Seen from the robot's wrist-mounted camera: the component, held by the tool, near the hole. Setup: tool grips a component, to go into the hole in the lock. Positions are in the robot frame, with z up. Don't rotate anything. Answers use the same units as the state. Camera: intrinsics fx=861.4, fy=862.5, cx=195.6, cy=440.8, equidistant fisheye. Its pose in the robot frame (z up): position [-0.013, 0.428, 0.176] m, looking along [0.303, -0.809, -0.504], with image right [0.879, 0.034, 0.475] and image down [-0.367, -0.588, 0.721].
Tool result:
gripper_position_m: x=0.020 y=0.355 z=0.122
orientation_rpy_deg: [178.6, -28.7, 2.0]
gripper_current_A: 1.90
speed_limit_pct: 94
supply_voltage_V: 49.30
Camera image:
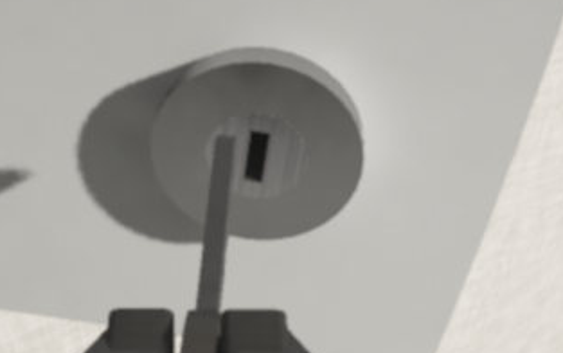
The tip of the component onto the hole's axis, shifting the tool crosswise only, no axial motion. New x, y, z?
x=0.023 y=0.348 z=0.124
